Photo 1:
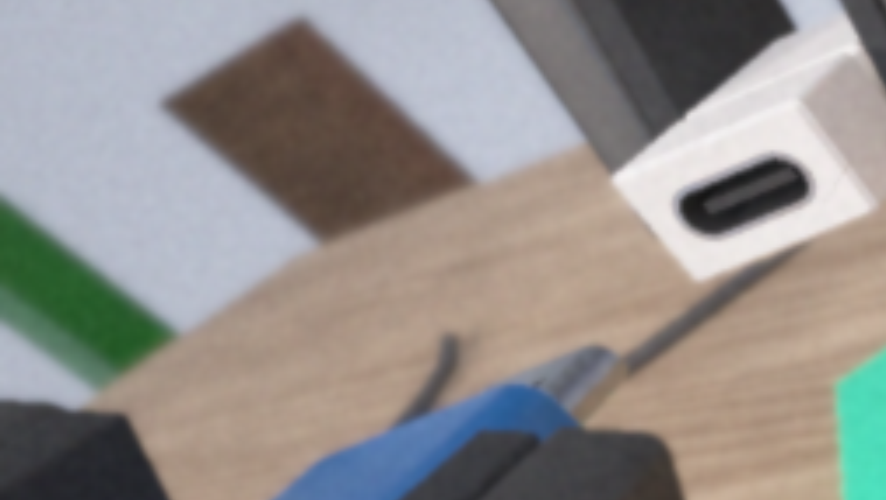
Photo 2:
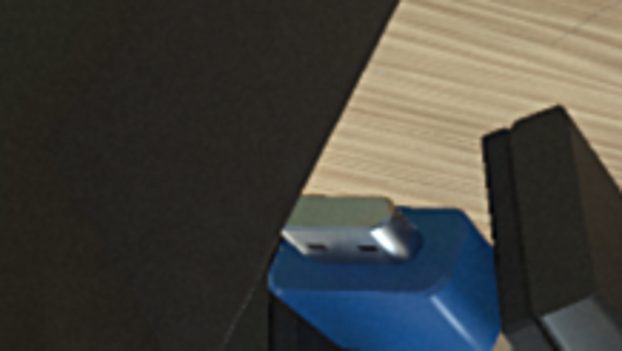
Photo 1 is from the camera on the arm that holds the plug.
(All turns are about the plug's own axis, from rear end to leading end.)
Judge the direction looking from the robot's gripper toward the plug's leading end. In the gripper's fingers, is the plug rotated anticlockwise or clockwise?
anticlockwise

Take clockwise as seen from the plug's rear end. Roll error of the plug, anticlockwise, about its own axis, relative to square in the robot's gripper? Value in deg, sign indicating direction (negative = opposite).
25

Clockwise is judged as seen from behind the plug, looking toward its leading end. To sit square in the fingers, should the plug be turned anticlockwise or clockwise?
clockwise
